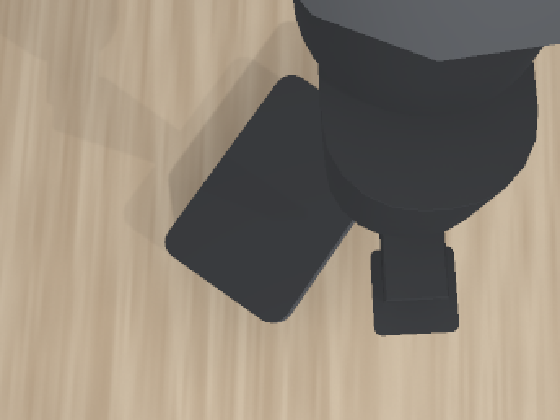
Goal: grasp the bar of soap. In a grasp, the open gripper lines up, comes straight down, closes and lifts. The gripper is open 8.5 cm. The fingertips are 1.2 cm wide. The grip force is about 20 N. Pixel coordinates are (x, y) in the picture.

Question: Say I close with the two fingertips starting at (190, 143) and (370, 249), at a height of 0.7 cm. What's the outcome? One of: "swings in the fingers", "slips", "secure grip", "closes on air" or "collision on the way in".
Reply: secure grip
